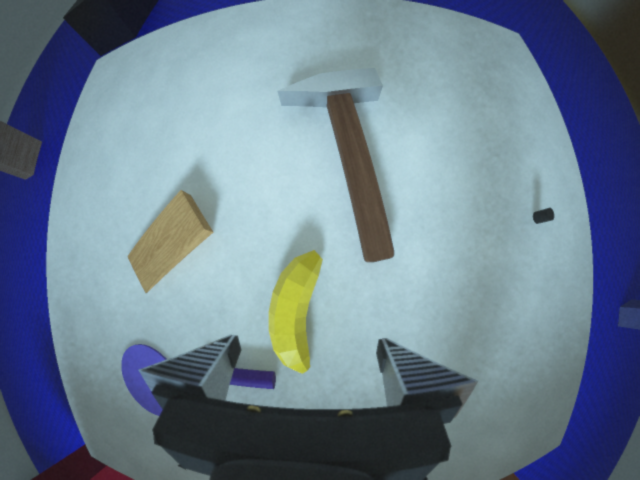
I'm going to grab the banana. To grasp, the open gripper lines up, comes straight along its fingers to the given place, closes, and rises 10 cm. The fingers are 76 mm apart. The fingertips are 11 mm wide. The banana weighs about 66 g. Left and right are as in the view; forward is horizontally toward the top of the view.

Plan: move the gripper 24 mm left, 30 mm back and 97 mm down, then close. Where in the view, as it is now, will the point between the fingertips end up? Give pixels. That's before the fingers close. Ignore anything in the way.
(288, 343)

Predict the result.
It's held firmly, and lifts cleanly.

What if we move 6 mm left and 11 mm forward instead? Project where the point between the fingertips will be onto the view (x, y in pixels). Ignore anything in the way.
(295, 327)

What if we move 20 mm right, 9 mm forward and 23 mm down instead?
(342, 322)
